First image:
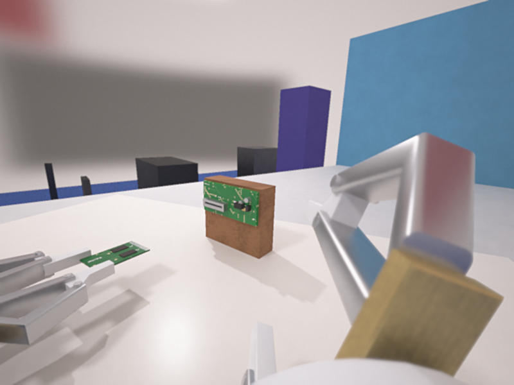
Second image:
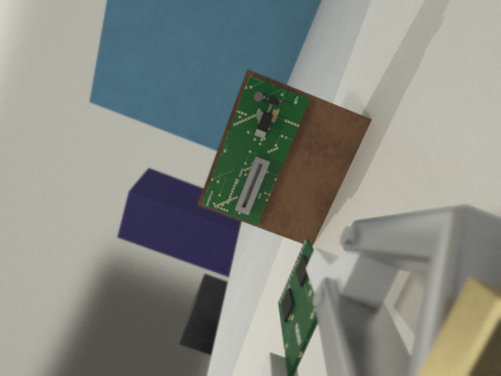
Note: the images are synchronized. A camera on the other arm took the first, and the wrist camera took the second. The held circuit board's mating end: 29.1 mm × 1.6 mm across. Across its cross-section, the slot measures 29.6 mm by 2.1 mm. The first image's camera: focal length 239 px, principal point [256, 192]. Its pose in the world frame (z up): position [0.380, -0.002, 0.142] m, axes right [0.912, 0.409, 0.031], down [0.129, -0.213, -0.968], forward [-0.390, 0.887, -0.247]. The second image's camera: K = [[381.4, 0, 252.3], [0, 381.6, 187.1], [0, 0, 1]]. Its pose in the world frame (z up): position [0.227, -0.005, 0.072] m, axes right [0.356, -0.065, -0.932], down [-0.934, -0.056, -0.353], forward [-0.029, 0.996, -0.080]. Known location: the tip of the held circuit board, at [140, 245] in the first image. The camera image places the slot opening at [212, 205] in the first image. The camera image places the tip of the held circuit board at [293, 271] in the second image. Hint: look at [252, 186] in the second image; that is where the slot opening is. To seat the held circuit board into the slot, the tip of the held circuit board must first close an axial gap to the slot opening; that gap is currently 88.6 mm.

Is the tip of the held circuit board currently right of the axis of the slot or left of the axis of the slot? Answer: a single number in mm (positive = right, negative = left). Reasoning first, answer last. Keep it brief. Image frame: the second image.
Tip at [293, 271], slot at [252, 186]
Gap along the axis ≈ 88.6 mm
Pushed straight in, it lands at [281, 202]
Its miss has a component of 28.4 px right
Scale that way ≈ 1.62 px/mm
Offset = 28.4 / 1.62 = 17.5 mm
=> 17.5

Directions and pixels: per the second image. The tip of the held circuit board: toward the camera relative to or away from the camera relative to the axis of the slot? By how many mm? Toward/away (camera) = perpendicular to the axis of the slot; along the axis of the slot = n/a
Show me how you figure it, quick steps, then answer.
The second image: tip at [293, 271], slot at [252, 186]
The first image: tip at [140, 245], slot at [212, 205]
Let g be the gap along the axis, d the offset away from the second image's camera, and s the offset to the right in the second image
s ≈ 17.6 mm
In the second image it looks 32.4 mm out along the axis: 0.27 g + 0.95 d - 0.13 s = 32.4
In the first image it looks 75.1 mm out along the axis: 0.77 g + 0.64 d - 0.02 s = 75.1
Solving: g = 88.6 mm, d = 11.3 mm
=> Away, 11.3 mm

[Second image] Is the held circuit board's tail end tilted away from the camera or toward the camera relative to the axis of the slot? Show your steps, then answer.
If it were straight, the held circuit board would be seen about 28° from end-on
It's seen about 24° from end-on
Its tail end leans 28 - 24 = 4° toward the camera, so its tip points away from the camera
=> Toward
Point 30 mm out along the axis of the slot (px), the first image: [192, 210]
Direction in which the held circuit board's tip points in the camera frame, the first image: [0.54, -0.18, 0.82]
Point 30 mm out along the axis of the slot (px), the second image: [251, 201]
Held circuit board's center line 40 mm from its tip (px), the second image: [307, 325]
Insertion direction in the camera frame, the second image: [0.02, -0.27, 0.96]
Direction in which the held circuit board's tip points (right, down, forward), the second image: [0.00, -0.19, 0.98]
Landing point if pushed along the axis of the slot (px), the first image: [211, 220]
